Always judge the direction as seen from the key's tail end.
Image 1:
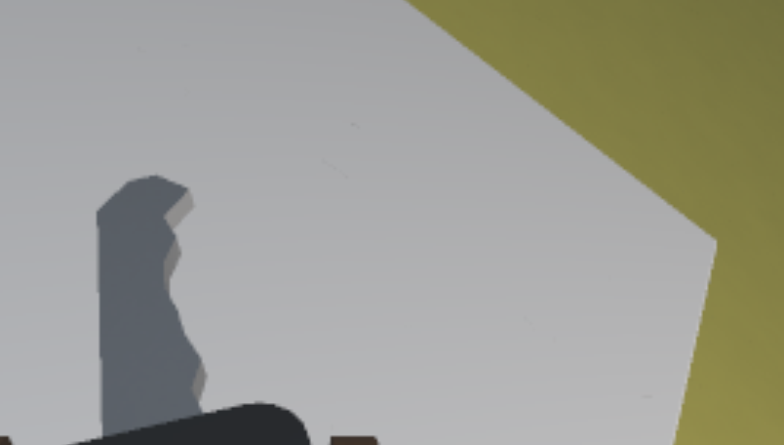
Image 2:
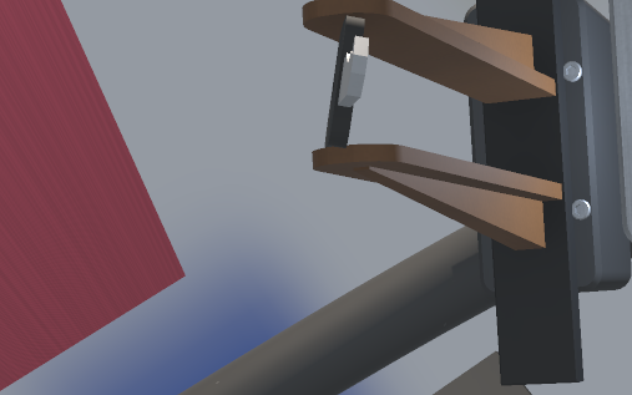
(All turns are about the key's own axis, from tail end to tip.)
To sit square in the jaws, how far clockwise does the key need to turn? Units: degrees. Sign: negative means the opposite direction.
+12
